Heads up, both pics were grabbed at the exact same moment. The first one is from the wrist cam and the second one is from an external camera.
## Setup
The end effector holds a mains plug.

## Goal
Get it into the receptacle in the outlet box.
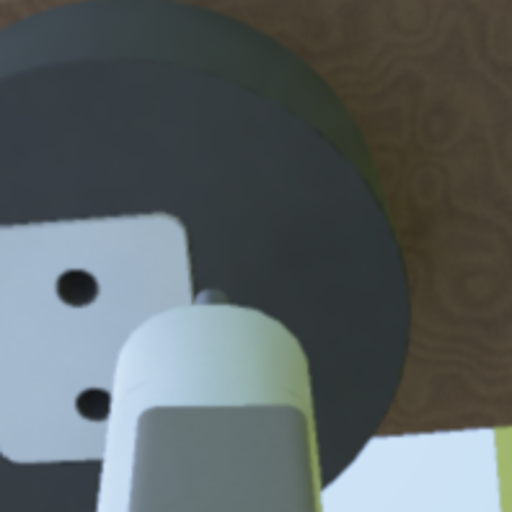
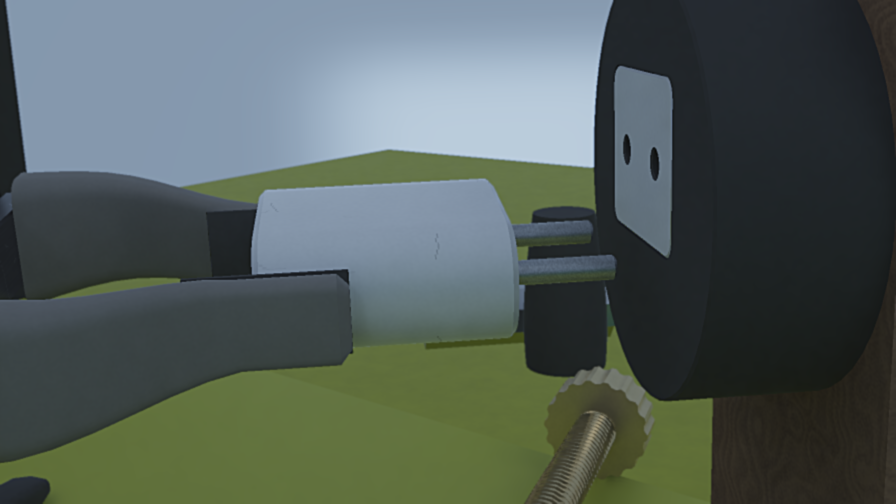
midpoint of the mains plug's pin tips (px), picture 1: (208, 364)
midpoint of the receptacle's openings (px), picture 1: (86, 348)
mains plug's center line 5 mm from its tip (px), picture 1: (208, 385)
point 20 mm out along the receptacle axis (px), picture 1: (72, 432)
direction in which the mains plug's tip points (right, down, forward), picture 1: [0.08, -0.47, 0.88]
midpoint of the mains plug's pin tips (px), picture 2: (602, 248)
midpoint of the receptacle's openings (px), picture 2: (640, 156)
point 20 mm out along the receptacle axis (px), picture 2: (533, 161)
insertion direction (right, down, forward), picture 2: [0.99, -0.06, 0.09]
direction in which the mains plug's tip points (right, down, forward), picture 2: [0.99, -0.06, 0.09]
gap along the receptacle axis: 7.2 mm
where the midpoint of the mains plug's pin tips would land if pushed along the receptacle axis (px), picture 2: (640, 246)
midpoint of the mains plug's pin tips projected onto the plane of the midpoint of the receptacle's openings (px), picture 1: (208, 336)
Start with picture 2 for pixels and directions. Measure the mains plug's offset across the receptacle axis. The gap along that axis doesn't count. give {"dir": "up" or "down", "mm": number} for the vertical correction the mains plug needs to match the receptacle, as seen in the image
{"dir": "up", "mm": 16.7}
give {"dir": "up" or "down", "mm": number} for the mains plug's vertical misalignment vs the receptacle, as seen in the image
{"dir": "down", "mm": 16.7}
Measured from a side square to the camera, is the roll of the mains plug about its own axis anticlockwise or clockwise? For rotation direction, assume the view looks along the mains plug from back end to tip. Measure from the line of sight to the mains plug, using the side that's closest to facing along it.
clockwise
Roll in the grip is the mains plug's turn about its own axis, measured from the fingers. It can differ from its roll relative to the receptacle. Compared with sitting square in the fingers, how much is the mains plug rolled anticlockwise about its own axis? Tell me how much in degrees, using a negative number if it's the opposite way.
-3
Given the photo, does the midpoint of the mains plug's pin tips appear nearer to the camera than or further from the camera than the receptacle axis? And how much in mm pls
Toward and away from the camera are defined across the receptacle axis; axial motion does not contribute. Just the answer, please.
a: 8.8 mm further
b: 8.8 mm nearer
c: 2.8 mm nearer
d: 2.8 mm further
d
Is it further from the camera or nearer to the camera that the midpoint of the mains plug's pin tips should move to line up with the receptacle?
nearer
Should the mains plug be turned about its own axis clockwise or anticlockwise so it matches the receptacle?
anticlockwise
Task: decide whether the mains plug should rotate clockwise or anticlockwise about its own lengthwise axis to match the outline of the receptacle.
anticlockwise
